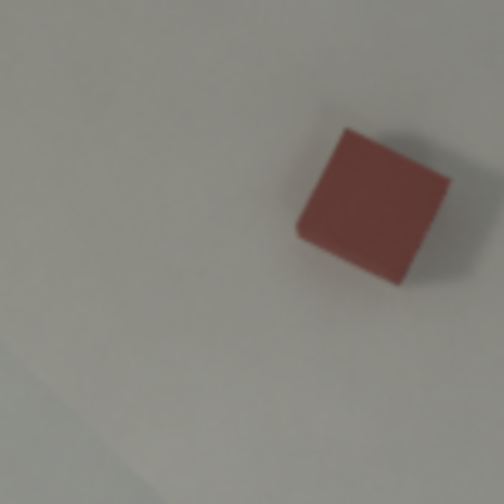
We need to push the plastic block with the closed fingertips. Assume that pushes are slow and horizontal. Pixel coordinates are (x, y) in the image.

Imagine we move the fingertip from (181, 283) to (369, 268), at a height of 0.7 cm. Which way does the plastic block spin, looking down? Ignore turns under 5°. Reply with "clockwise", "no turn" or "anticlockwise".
anticlockwise
